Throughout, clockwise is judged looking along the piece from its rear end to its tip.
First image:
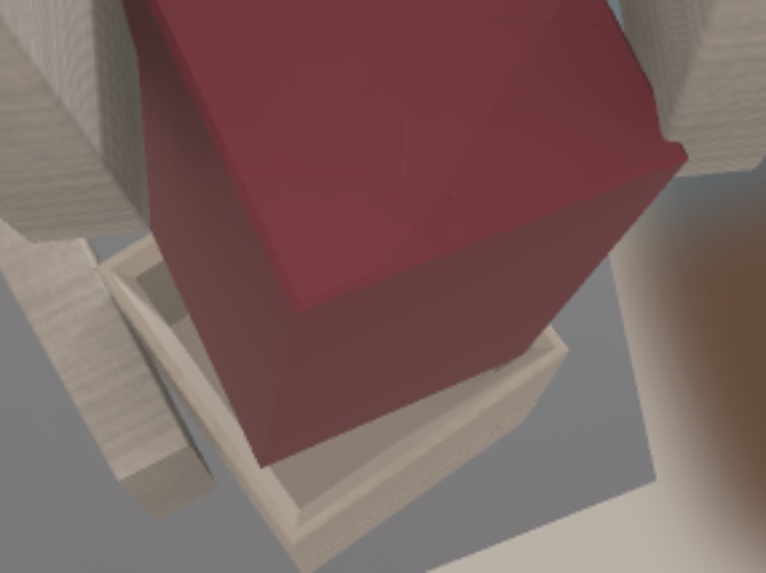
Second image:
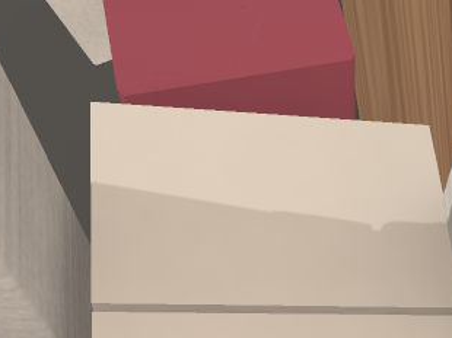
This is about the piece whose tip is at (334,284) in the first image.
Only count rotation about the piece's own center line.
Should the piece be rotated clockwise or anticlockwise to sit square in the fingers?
Clockwise
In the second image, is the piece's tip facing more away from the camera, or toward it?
Toward
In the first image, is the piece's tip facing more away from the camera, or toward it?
Away
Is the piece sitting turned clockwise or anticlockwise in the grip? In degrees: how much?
19 degrees anticlockwise
